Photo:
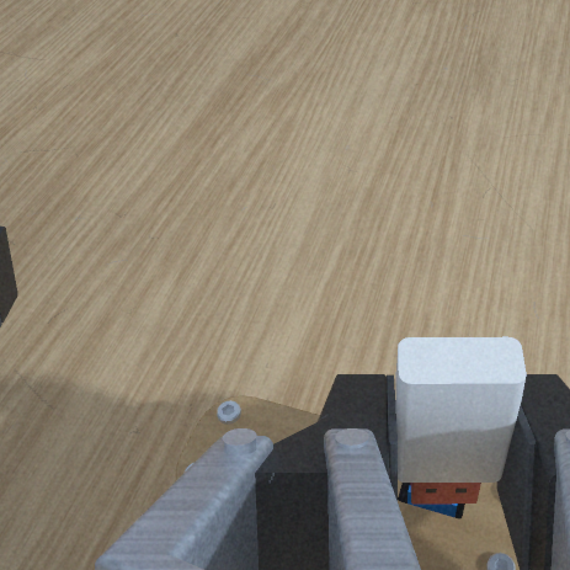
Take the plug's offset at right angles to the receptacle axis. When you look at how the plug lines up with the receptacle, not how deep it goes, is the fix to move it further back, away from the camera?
Yes
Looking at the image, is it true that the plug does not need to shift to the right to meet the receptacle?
Yes
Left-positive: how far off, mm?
-1.9 mm
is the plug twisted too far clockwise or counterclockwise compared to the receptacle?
counterclockwise
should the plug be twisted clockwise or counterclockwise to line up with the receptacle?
clockwise
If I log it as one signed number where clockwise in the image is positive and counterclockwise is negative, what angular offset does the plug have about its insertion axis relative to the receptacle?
-17°
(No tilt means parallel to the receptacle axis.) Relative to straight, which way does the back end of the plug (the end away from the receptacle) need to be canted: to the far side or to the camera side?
Far side
